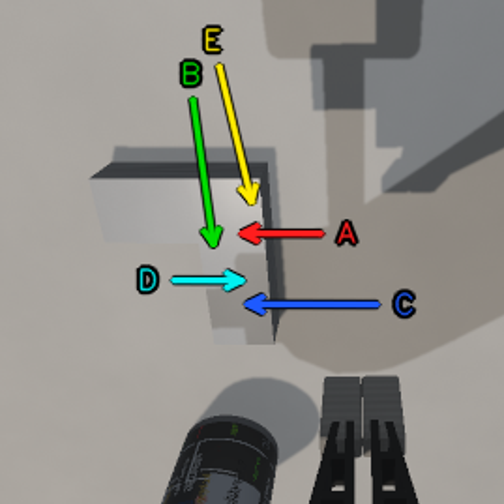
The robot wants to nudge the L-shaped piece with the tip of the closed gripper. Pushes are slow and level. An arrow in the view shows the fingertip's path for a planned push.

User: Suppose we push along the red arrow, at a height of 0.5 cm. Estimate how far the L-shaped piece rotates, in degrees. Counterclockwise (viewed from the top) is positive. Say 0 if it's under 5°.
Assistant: 0
